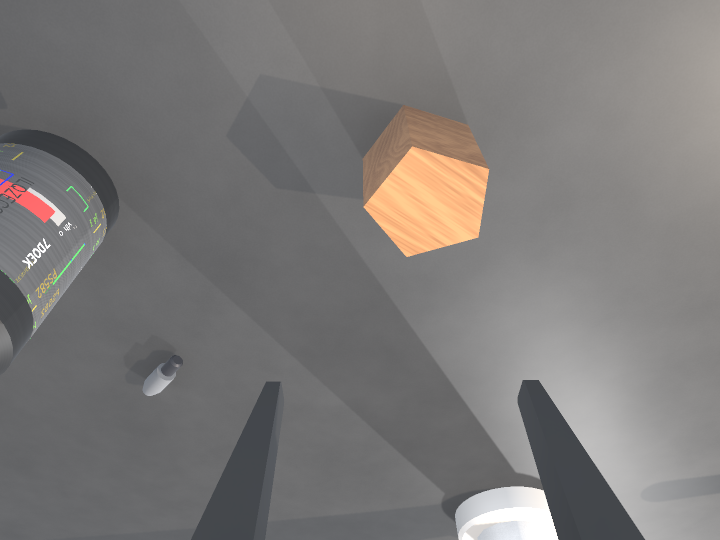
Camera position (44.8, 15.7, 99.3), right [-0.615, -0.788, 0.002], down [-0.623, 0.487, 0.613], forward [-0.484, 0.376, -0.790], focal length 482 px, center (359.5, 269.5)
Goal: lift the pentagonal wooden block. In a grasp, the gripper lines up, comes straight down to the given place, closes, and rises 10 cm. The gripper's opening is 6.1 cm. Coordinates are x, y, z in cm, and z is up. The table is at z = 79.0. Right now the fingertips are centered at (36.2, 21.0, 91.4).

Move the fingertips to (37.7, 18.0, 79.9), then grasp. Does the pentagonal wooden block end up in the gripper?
No
